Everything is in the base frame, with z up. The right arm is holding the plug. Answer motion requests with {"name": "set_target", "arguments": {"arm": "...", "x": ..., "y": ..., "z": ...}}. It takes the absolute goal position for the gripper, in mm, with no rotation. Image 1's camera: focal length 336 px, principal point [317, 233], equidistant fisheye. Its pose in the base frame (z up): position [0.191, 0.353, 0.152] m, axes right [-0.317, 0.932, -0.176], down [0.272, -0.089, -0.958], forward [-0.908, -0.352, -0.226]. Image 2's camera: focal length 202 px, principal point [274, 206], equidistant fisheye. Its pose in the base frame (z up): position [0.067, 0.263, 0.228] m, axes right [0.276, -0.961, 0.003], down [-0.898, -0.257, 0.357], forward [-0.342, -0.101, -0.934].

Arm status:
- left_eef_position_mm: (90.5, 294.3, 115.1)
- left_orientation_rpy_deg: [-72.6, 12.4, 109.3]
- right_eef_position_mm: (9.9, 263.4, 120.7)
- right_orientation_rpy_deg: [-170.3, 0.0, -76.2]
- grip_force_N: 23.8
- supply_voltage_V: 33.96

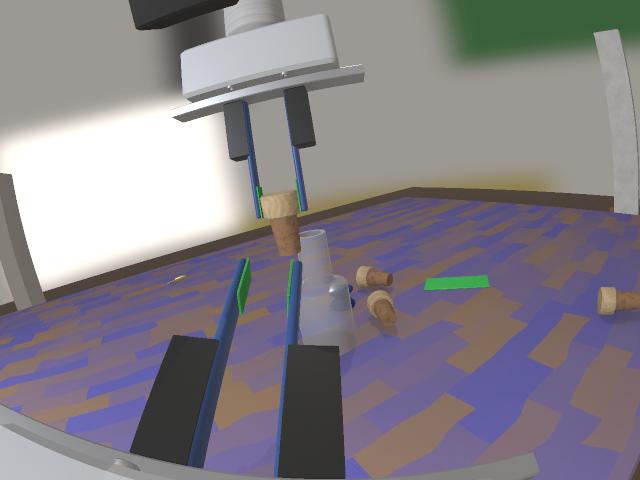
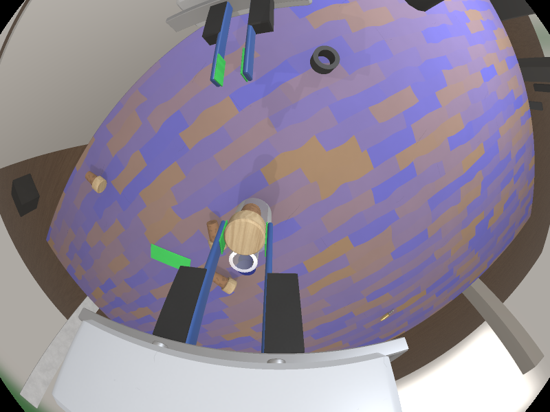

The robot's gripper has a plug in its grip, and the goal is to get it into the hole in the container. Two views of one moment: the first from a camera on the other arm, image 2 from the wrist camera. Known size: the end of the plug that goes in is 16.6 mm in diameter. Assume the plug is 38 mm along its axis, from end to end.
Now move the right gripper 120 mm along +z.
{"name": "set_target", "arguments": {"arm": "right", "x": 9.9, "y": 263.4, "z": 240.7}}
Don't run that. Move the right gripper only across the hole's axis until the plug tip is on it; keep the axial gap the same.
{"name": "set_target", "arguments": {"arm": "right", "x": -34.6, "y": 260.0, "z": 120.7}}
